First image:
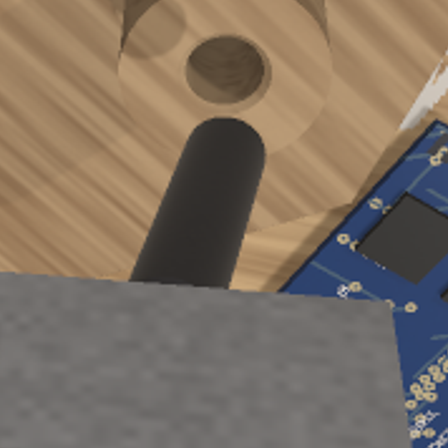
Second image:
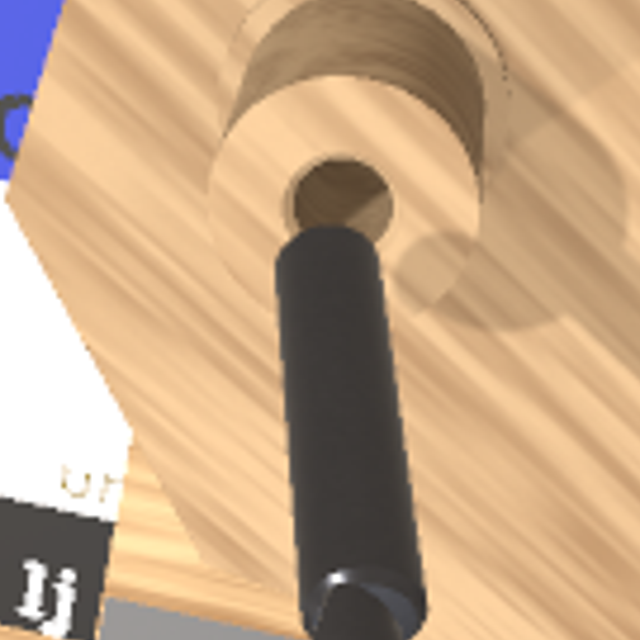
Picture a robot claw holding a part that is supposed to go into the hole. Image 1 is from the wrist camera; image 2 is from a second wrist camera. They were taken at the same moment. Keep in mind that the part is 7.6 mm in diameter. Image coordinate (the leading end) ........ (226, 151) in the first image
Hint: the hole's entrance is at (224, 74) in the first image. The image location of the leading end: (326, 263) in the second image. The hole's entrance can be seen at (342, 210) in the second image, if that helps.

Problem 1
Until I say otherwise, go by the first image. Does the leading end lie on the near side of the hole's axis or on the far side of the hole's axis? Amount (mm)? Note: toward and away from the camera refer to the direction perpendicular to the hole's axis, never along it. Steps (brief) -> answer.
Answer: The first image: leading end at (226, 151), hole at (224, 74)
The second image: leading end at (326, 263), hole at (342, 210)
Let g be the gap along the axis, d the offset away from the first image's camera, and s the offset to the right in the first image
s ≈ 0.1 mm
In the first image it looks 7.2 mm out along the axis: 0.5 g + 0.87 d = 7.2
In the second image it looks 3.8 mm out along the axis: 0.4 g - 0.89 d + 0.23 s = 3.8
Solving: g = 12.2 mm, d = 1.3 mm
=> 1.3 mm to the far side

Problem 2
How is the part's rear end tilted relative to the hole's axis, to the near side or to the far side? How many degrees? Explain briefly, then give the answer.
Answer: If it were straight, the part would be seen about 33° from end-on
It's seen about 22° from end-on
Its rear end leans 33 - 22 = 11° to the near side, so its leading end points to the far side
=> 11° to the near side

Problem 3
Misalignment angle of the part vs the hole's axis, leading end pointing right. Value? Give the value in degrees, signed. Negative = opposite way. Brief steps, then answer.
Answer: Leading end at (226, 151)
20 mm back along its center line: (195, 238)
If it were straight, that would be at (227, 280)
The difference has a component of 31.7 px left
At about 12.09 px/mm, that's 31.7 / 12.09 = 2.6 mm
Its rear end leans asin(2.6 / 20) = 7° that way, so its leading end points right
=> 7

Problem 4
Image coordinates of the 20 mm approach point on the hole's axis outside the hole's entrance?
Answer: (226, 186)

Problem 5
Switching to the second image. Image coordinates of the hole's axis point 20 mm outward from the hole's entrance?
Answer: (319, 326)

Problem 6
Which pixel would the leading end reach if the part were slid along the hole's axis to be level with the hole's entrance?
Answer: (340, 195)

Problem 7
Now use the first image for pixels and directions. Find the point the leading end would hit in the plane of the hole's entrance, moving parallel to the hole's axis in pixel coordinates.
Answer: (225, 85)

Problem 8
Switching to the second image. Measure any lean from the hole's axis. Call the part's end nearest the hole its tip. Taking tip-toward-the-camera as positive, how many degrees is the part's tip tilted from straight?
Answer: 9 degrees

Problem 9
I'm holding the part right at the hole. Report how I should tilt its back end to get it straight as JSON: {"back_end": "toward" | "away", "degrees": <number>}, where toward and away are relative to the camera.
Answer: {"back_end": "toward", "degrees": 9}
